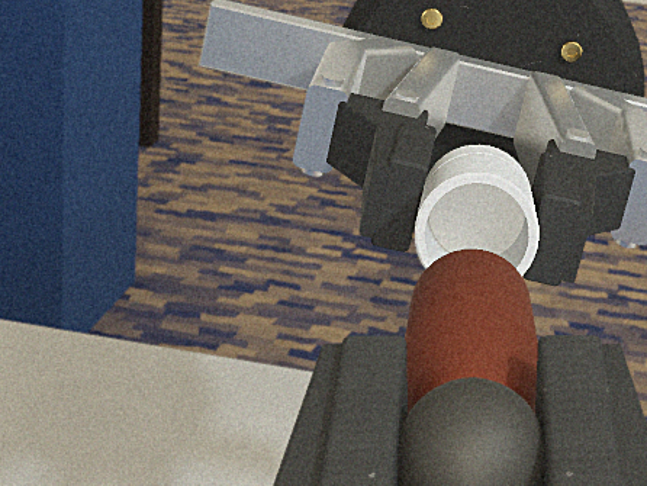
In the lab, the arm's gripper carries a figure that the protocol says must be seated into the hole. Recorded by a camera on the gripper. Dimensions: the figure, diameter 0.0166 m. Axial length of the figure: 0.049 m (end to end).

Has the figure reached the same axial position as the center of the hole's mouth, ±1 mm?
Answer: no

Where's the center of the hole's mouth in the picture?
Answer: x=476, y=234

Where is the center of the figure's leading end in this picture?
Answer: x=470, y=307

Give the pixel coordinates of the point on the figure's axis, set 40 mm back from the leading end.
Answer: x=471, y=448

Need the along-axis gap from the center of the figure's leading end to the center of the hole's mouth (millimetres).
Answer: 26 mm

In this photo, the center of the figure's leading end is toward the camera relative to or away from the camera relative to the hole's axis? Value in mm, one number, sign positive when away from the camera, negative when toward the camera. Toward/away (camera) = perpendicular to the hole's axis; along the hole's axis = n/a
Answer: +3

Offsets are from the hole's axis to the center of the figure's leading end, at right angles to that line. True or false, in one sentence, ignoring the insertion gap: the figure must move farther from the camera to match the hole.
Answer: False, it must not move farther from the camera.

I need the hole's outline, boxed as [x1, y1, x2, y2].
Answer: [424, 183, 528, 286]

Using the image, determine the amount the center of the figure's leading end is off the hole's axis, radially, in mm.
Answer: 3 mm

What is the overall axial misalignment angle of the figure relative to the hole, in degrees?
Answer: 0.3°
